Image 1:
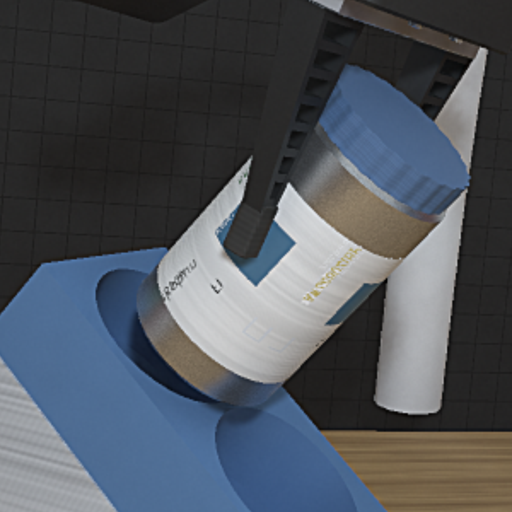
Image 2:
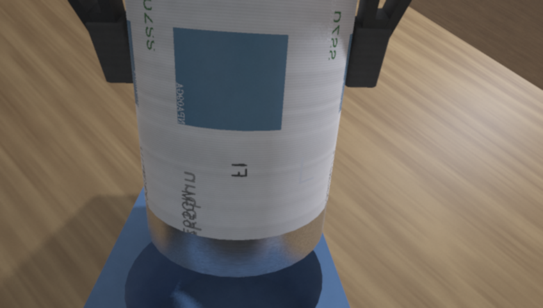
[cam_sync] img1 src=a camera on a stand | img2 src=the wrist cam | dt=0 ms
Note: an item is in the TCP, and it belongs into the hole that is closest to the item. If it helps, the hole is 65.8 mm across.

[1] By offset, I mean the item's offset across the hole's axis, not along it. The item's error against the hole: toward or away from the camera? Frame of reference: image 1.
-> Toward
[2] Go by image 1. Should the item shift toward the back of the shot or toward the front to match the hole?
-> Toward the back
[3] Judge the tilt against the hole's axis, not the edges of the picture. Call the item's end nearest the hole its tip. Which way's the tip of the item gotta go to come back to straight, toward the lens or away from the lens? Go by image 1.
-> Toward
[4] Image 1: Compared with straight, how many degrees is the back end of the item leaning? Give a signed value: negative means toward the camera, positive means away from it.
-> -2°
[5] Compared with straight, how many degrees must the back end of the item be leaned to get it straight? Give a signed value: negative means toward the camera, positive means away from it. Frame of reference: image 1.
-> +2°
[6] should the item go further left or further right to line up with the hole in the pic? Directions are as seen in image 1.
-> further left
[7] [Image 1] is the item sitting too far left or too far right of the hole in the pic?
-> too far right
